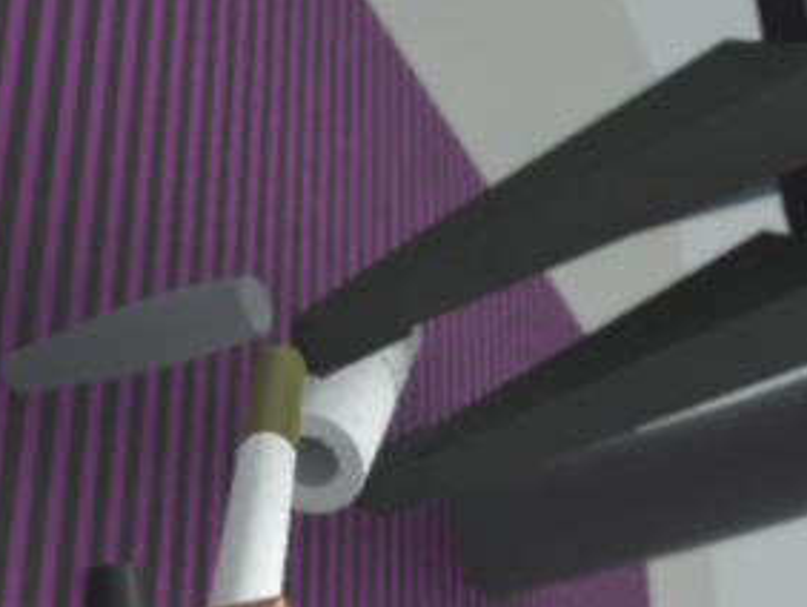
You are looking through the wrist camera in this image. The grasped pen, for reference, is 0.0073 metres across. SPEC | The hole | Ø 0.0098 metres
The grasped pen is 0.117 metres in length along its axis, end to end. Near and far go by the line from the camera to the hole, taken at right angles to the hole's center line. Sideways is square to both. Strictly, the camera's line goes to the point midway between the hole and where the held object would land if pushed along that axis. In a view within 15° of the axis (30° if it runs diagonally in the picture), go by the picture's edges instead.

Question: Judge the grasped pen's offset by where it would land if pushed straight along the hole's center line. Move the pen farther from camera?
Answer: Yes
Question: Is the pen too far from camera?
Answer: No
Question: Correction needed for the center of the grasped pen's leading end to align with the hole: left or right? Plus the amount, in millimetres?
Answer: right, 12.2 mm
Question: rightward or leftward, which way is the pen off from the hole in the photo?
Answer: leftward
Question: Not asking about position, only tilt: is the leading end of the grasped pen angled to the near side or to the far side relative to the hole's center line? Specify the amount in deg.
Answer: far side, 9°
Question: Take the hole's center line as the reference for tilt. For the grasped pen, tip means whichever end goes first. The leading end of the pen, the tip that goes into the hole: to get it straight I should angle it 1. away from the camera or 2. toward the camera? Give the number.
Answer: 2
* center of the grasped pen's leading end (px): (284, 343)
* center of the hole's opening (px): (308, 464)
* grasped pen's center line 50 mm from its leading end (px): (265, 467)
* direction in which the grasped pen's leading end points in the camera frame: [-0.15, -0.49, 0.86]
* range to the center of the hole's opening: 27.7 cm
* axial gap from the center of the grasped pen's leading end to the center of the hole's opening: 4.8 mm
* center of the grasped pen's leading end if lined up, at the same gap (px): (302, 477)
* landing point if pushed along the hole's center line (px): (291, 331)
